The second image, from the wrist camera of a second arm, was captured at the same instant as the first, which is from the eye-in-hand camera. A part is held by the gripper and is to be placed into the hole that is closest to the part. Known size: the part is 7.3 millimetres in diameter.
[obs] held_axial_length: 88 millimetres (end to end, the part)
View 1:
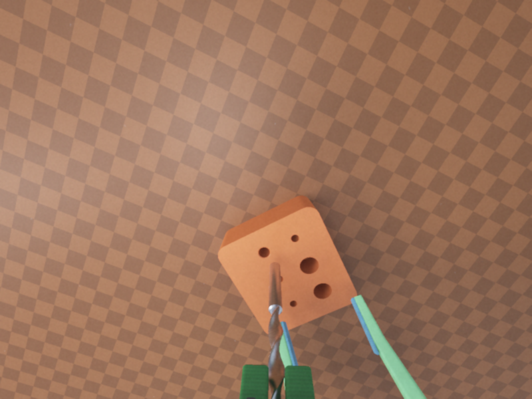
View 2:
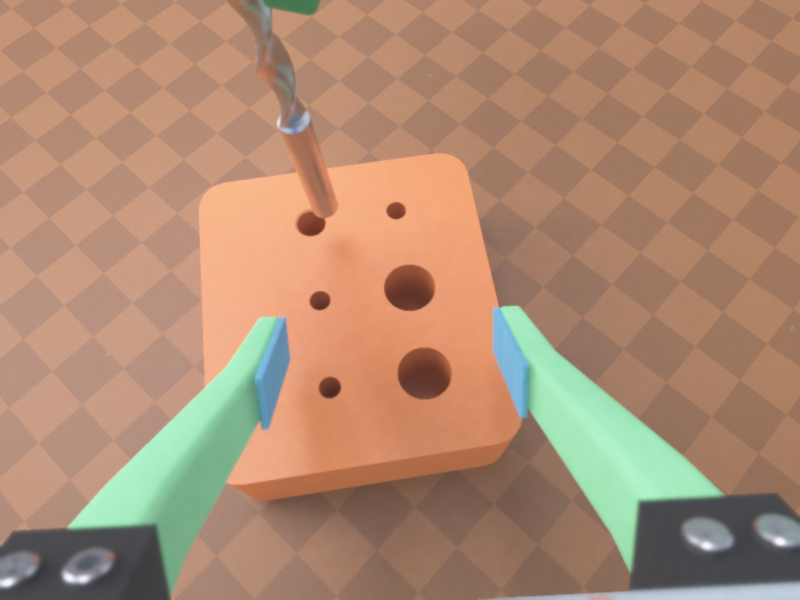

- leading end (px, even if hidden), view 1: [274, 265]
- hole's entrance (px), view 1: [264, 252]
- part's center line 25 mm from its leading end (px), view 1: [275, 291]
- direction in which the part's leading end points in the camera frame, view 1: [0.03, -0.32, 0.95]
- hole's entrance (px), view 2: [311, 222]
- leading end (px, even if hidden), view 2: [325, 207]
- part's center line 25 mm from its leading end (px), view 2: [306, 155]
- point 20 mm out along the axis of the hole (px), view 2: [300, 184]
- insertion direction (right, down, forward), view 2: [0.02, 0.40, 0.92]
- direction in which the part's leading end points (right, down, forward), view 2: [0.07, 0.36, 0.93]
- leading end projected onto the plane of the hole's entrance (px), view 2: [331, 234]
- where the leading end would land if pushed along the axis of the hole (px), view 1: [273, 255]

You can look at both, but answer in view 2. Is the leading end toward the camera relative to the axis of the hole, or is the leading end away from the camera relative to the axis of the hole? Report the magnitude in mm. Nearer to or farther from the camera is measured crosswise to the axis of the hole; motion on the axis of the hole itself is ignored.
toward, 5.6 mm

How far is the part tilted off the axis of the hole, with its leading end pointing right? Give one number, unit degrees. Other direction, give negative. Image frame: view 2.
4

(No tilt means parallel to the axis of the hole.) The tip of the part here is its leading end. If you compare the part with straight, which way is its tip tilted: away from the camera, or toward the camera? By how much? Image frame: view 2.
Away from the camera, 2 degrees

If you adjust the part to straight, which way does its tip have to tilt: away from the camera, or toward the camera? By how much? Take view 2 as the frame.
Toward the camera, 2 degrees

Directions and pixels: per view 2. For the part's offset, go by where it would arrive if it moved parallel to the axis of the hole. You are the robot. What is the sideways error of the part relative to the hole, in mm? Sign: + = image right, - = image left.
+5.0 mm

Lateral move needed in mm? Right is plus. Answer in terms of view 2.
-5.0 mm

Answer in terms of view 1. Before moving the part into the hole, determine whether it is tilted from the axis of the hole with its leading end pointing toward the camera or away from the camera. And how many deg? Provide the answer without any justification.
toward, 3°

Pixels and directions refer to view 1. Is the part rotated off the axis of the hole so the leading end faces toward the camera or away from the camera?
toward
